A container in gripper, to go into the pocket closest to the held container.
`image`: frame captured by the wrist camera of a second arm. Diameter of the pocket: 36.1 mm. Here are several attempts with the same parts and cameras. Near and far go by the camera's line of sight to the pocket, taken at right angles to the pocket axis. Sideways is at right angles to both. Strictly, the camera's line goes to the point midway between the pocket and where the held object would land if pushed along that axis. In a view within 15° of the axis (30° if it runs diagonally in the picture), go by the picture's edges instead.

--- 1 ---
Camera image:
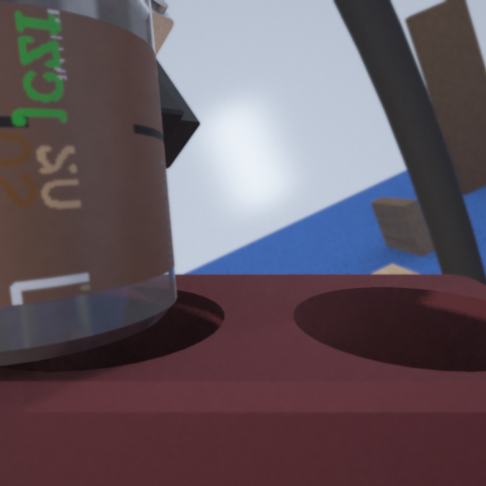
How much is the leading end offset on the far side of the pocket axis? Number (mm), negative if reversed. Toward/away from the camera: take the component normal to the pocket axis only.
-4.7

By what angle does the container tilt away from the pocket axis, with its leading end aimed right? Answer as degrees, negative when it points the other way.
2

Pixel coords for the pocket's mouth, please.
(103, 318)

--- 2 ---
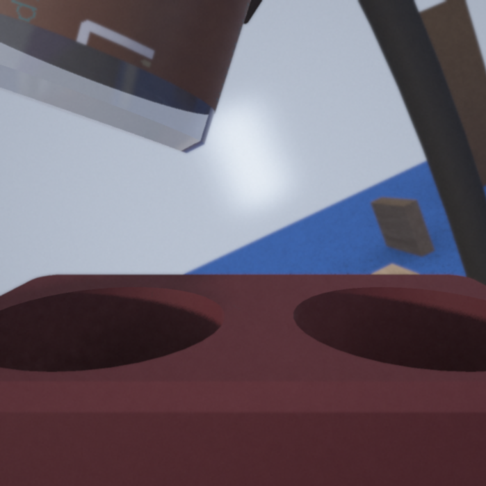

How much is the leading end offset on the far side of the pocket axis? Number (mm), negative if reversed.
-2.2

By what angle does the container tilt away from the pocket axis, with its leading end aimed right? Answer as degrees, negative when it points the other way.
-18

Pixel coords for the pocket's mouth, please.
(103, 318)

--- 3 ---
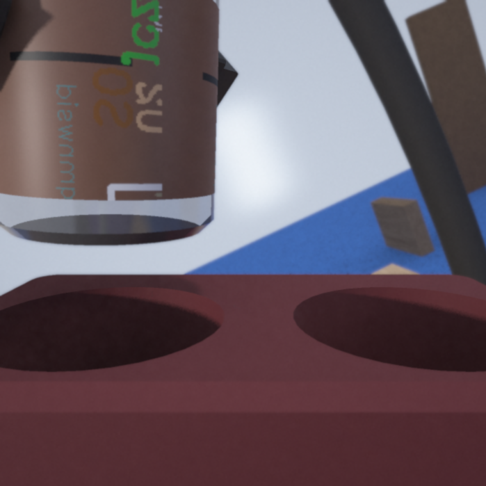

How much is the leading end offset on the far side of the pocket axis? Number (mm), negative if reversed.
10.7

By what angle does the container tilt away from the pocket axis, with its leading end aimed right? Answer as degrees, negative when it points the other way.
-2

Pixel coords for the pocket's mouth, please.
(103, 318)

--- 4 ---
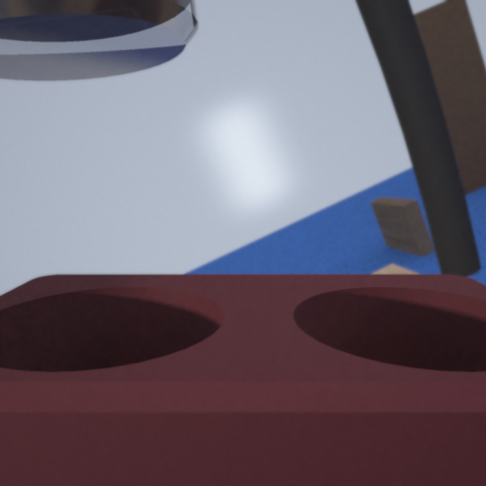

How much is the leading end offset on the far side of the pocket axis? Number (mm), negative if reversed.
-1.5

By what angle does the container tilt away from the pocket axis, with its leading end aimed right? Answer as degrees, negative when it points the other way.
7

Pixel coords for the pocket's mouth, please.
(103, 318)

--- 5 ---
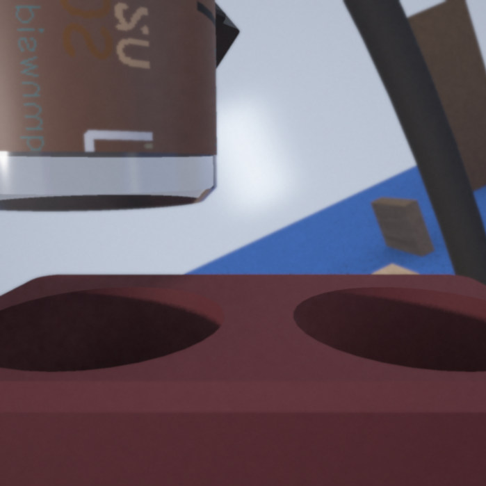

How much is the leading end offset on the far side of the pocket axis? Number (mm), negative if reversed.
0.0

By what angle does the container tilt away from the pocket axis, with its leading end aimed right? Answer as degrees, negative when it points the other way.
0

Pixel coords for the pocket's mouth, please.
(103, 318)

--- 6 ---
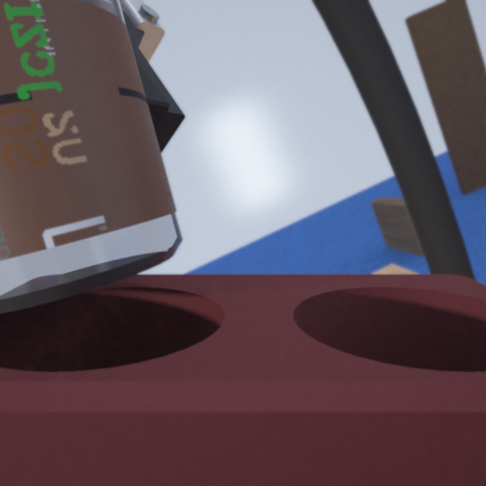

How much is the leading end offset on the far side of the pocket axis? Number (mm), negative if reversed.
4.8

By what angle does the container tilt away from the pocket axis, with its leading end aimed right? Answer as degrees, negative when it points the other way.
12

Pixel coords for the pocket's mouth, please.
(103, 318)

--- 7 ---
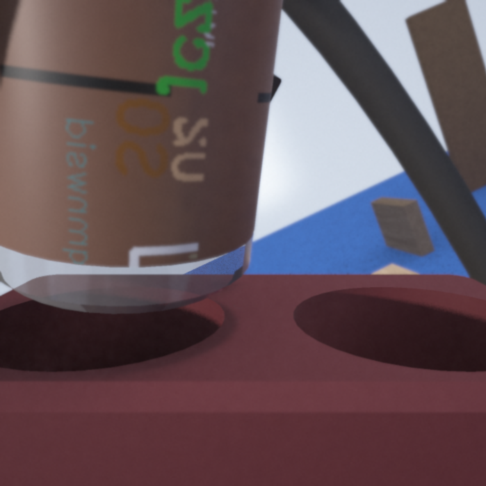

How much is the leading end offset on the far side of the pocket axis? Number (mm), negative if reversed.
-4.4

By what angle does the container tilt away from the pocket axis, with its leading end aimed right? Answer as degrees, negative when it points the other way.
-3

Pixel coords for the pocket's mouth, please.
(103, 318)

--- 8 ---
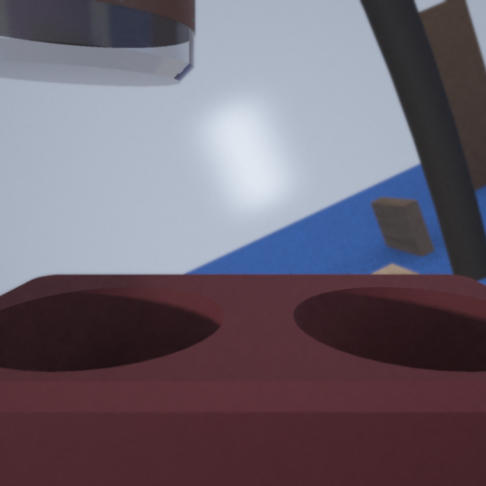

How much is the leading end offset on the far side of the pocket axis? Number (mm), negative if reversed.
3.5

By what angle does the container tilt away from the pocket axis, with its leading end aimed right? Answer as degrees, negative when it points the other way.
0

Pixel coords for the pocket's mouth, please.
(103, 318)
